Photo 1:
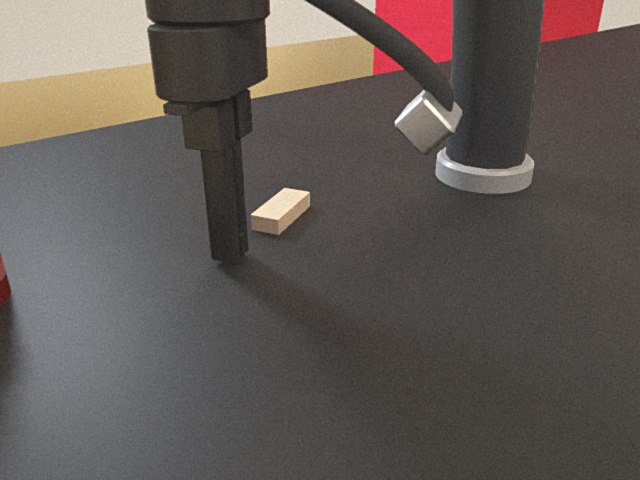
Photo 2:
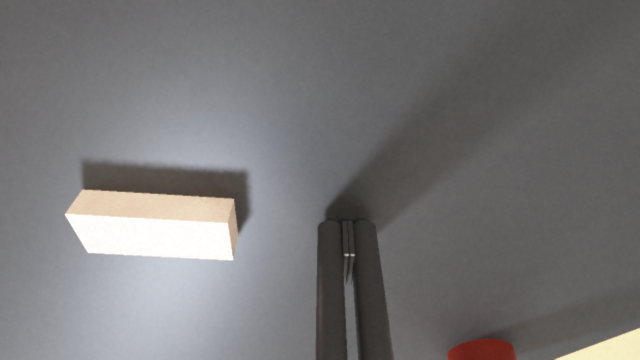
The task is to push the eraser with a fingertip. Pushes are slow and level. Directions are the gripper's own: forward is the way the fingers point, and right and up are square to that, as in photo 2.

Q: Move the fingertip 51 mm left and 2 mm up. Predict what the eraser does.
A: It slides along with almost no turn.
